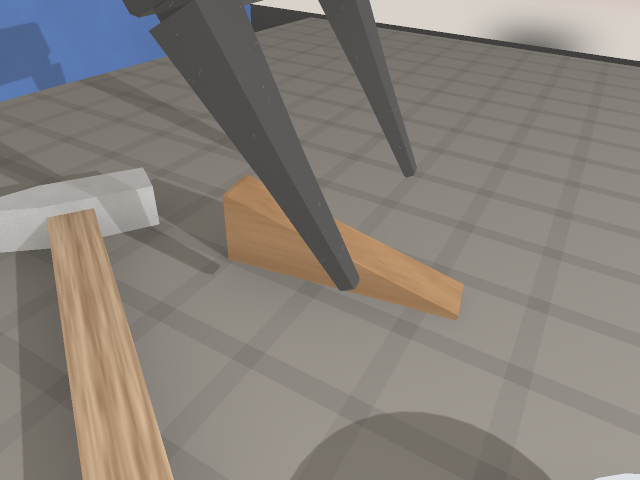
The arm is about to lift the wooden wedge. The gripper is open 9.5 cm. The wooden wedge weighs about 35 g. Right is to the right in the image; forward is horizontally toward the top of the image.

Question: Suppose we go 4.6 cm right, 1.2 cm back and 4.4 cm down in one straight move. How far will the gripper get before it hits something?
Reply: About 5.3 cm
